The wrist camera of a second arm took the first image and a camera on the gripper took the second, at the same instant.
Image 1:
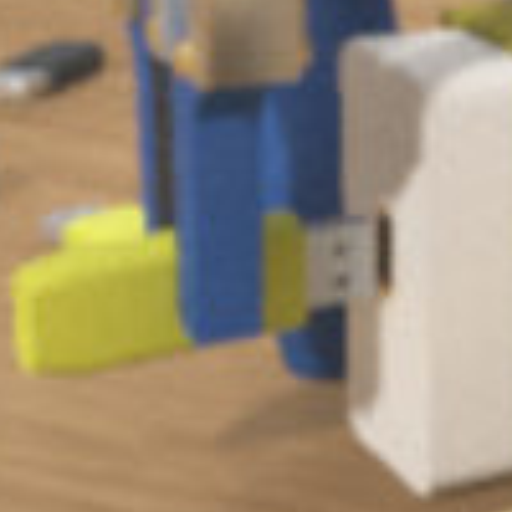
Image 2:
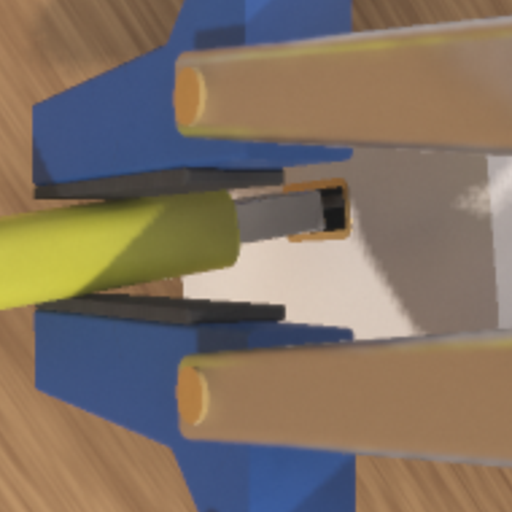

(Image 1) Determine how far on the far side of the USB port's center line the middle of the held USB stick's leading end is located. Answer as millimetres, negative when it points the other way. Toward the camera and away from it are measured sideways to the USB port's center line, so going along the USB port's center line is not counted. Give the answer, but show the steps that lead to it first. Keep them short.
Image 1: tip at (369, 253), USB port at (385, 251)
Image 2: tip at (295, 210), USB port at (315, 210)
Let g be the gap along the axis, d the offset away from image 1's camera, and s the offset downward in image 1
s ≈ 0.0 mm
In image 1 it looks 2.5 mm out along the axis: 0.94 g + 0.35 d = 2.5
In image 2 it looks -0.2 mm across the axis (down is positive): -0.93 d + 0.36 s = -0.2
Solving: g = 2.6 mm, d = 0.2 mm
Final answer: 0.2
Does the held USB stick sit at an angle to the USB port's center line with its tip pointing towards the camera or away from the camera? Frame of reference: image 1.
away
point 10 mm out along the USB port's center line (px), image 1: (323, 261)
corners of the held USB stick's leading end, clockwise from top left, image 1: (362, 212), (375, 221), (376, 294), (363, 285)
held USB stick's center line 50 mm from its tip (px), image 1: (36, 319)
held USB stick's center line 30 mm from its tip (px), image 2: (53, 252)
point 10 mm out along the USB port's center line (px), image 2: (238, 216)
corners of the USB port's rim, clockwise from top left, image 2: (286, 192), (343, 185), (346, 230), (289, 234)
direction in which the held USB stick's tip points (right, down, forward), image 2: [0.91, -0.16, 0.37]
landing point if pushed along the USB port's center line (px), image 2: (315, 209)
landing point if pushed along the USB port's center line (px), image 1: (385, 251)
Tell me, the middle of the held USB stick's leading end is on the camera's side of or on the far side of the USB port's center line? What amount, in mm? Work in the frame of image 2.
0.0 mm
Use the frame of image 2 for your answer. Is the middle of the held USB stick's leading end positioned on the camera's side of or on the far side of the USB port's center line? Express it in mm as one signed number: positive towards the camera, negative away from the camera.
0.0
